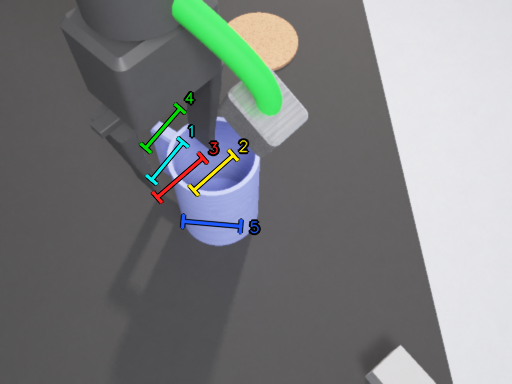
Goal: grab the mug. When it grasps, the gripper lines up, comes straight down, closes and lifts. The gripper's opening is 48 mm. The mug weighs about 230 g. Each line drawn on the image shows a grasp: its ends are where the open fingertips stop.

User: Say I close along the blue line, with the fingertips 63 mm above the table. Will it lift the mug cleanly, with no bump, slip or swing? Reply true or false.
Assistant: false

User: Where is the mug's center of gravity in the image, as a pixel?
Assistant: [211, 184]
